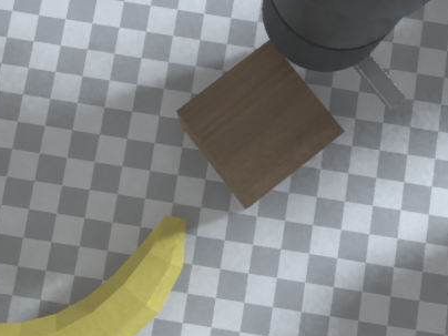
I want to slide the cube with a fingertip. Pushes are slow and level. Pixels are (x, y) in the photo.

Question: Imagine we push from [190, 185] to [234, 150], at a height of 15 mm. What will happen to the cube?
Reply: It slides along with almost no turn.
